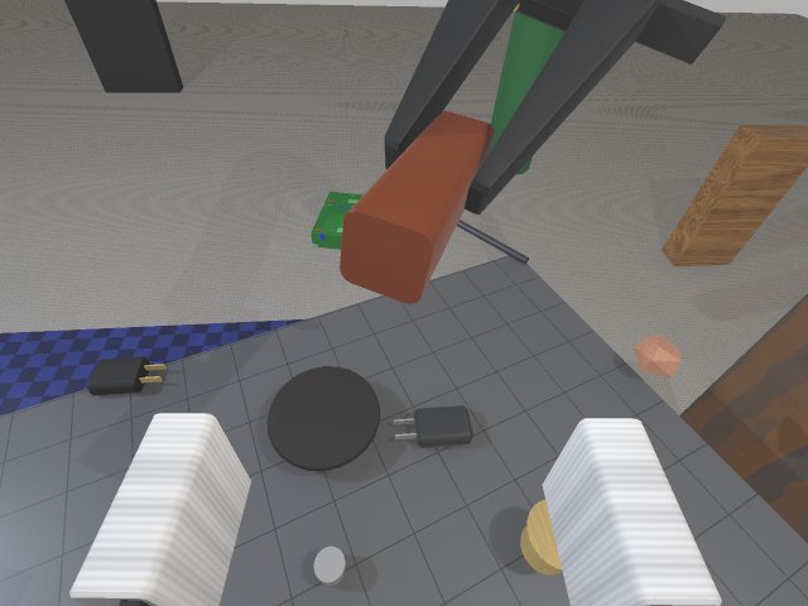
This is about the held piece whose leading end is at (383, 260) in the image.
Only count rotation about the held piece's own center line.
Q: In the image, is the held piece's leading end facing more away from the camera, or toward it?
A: toward

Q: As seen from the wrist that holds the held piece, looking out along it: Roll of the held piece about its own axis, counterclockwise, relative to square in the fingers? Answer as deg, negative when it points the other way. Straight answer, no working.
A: -6.7

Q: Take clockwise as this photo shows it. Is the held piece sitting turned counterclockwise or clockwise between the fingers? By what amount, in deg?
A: 6.7° counterclockwise

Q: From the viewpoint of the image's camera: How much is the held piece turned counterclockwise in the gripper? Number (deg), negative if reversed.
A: 6.7
